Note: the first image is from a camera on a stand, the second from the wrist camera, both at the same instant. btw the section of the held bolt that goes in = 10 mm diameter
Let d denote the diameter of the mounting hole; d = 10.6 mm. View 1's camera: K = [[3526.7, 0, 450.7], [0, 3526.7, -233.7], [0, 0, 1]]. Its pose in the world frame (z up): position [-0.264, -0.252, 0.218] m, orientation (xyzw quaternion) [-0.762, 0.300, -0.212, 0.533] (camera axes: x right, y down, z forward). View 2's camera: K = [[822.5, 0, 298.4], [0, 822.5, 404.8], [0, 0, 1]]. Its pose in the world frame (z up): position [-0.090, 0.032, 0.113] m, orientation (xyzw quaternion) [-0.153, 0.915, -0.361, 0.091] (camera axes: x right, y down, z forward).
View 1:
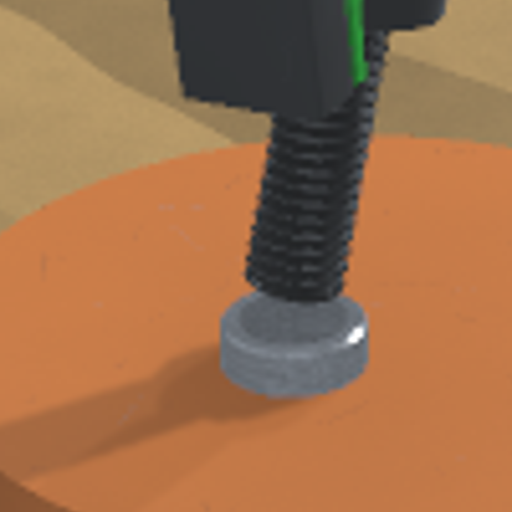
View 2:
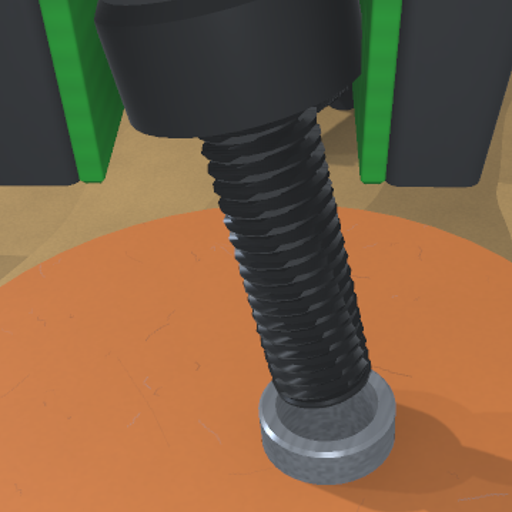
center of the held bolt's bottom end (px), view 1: (293,283)
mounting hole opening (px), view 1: (293,317)
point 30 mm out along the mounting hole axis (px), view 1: (289,33)
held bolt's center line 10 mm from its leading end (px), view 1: (310,187)
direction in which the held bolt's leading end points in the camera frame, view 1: [-0.18, 0.95, 0.24]
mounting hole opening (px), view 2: (326,402)
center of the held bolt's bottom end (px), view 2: (323,378)
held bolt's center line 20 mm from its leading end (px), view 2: (275,196)
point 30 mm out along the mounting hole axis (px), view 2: (314,131)
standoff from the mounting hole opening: 4 mm
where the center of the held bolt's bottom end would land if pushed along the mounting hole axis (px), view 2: (324,403)
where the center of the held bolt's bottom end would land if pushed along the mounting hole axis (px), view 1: (293,316)
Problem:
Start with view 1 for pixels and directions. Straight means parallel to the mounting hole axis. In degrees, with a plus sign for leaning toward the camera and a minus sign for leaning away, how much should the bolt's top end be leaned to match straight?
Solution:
+5.1°
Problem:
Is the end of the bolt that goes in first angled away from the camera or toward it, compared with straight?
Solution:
toward
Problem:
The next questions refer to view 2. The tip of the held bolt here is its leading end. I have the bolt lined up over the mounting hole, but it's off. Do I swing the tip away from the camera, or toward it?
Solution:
Away from the camera.
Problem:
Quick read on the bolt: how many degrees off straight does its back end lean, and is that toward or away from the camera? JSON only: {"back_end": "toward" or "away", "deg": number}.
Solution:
{"back_end": "away", "deg": 6.7}
